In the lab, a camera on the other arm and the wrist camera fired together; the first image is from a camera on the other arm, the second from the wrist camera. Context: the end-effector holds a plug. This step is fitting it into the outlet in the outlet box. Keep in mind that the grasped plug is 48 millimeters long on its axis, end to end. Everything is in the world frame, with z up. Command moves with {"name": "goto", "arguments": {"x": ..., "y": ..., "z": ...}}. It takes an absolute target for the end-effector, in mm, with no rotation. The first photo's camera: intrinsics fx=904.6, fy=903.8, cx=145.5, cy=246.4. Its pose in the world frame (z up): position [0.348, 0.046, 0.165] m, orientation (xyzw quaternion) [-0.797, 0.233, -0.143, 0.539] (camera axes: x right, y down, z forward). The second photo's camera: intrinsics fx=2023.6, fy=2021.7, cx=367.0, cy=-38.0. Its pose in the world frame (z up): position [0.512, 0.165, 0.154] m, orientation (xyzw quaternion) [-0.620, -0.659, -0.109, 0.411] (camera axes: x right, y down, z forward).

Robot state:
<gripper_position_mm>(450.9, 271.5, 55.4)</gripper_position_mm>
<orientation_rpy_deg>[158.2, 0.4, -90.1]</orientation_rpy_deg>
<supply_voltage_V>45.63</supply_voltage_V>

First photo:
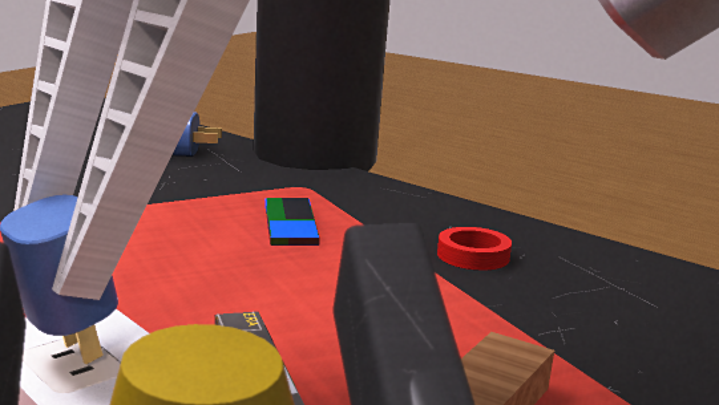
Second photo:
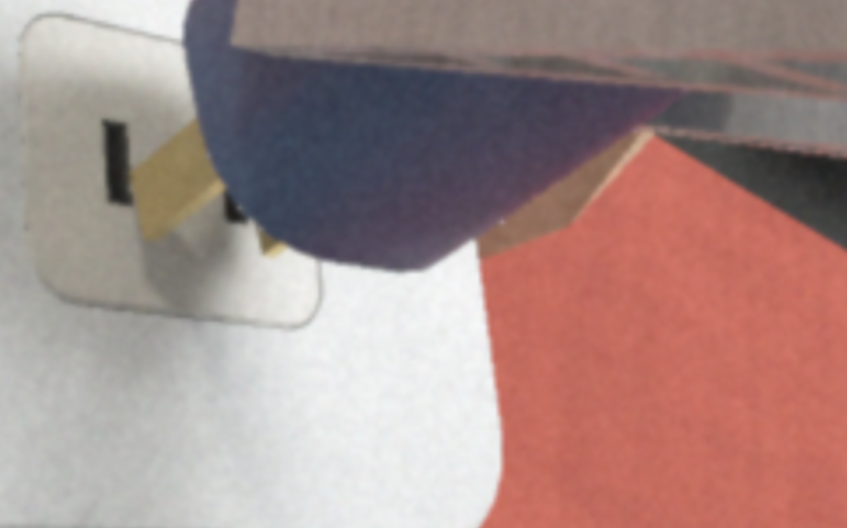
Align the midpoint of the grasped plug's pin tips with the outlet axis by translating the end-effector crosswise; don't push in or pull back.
{"name": "goto", "arguments": {"x": 446.3, "y": 270.9, "z": 55.4}}
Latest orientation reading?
[158.2, 0.4, -90.1]
